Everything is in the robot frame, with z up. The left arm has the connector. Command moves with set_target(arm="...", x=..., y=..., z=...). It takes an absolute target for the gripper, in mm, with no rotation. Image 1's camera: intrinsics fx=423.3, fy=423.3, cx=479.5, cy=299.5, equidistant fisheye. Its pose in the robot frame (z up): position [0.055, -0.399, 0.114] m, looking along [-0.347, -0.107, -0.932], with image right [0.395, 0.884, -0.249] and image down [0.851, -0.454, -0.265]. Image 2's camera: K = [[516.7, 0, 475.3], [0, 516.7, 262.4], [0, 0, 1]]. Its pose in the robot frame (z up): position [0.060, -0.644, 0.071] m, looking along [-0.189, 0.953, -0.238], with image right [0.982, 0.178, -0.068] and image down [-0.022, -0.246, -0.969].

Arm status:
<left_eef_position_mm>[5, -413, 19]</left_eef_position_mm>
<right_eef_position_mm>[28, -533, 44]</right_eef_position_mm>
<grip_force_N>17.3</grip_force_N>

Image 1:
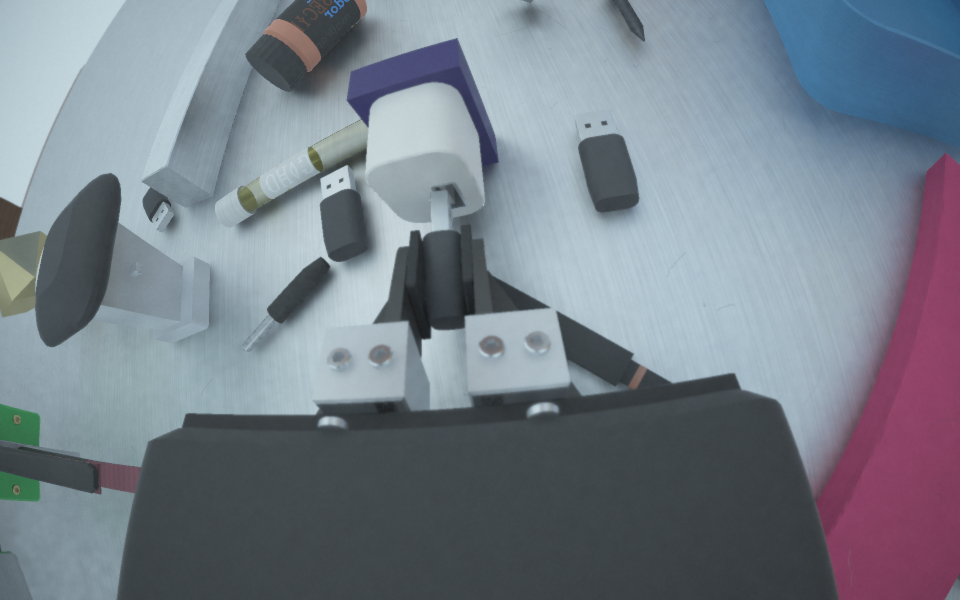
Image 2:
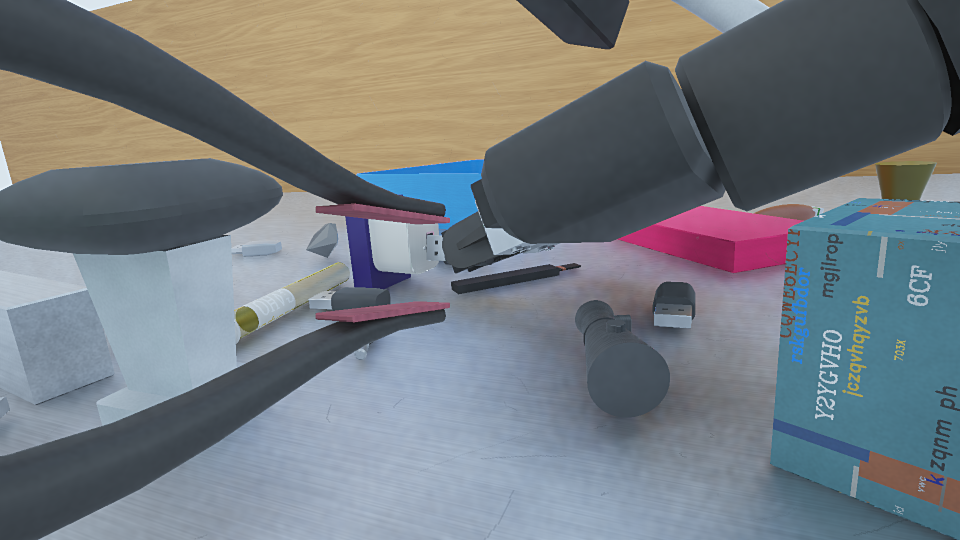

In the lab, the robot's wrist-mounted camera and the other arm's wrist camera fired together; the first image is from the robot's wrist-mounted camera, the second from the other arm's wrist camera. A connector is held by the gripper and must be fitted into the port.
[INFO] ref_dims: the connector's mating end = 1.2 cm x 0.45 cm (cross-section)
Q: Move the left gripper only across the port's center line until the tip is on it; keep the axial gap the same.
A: set_target(arm="left", x=6, y=-410, z=19)
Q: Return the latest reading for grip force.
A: 17.3 N
